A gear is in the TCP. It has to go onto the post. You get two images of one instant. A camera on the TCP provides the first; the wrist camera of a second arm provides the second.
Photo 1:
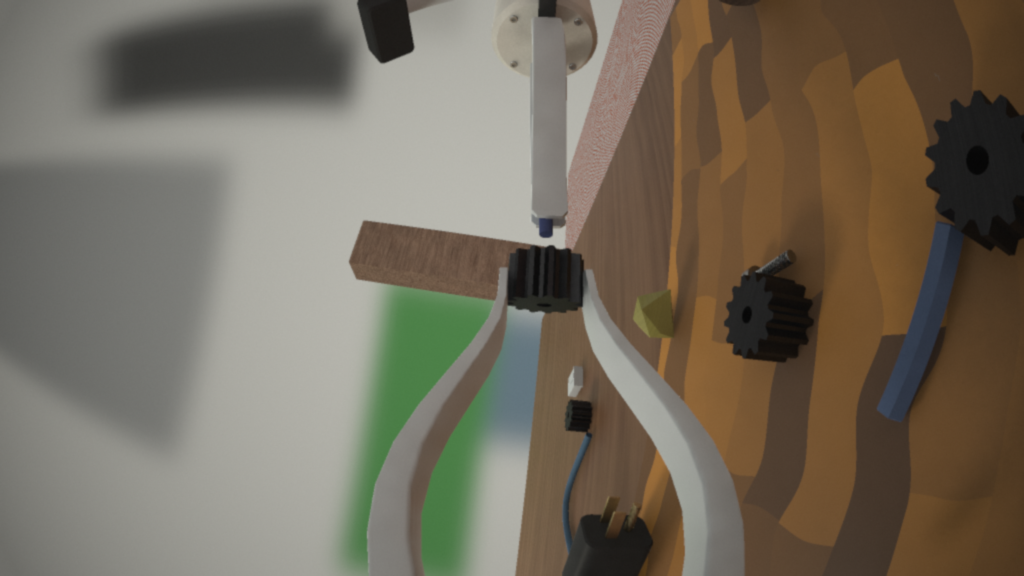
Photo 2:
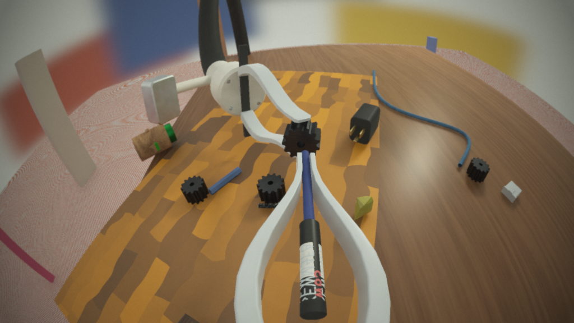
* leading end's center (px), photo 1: (546, 258)
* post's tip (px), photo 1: (546, 234)
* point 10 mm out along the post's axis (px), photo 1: (546, 256)
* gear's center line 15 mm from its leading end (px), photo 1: (544, 296)
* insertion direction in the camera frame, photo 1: [0.03, -0.92, 0.39]
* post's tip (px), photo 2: (305, 153)
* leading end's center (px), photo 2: (300, 144)
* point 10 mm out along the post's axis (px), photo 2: (304, 146)
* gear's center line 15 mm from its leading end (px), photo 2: (302, 134)
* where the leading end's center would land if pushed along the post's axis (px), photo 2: (301, 153)
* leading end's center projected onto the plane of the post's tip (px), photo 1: (546, 231)

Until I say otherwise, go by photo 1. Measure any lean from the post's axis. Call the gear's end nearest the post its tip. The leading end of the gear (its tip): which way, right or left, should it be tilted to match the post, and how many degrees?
Left, 2°

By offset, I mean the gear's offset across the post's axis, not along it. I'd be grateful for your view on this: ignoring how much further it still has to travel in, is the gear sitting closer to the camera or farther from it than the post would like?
closer

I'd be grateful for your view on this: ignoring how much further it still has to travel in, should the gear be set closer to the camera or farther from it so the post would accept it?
farther

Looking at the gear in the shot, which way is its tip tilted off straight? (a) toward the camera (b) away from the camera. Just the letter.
a
